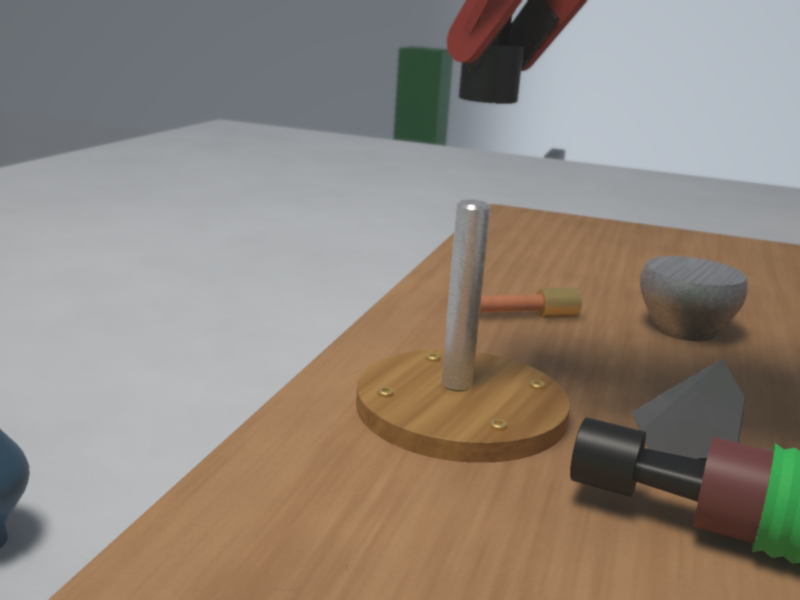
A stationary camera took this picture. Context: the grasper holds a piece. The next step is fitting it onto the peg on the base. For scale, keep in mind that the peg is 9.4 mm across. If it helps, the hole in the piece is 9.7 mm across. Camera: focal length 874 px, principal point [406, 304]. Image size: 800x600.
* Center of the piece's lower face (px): [487, 100]
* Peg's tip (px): [473, 202]
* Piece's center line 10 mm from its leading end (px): [491, 61]
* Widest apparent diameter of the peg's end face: 27 px
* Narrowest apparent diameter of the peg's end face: 6 px
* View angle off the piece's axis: 84°
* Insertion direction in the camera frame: [-0.07, 0.94, 0.34]
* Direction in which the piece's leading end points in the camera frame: [-0.07, 0.94, 0.33]
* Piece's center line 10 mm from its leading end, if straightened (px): [491, 61]
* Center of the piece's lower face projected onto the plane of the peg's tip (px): [478, 200]
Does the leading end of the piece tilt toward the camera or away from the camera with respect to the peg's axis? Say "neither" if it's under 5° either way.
neither
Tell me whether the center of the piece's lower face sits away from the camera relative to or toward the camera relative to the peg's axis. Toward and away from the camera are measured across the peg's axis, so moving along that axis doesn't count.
Away
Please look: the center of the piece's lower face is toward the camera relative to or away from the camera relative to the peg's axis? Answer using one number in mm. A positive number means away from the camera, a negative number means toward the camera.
4
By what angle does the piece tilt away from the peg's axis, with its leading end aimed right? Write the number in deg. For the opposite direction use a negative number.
0
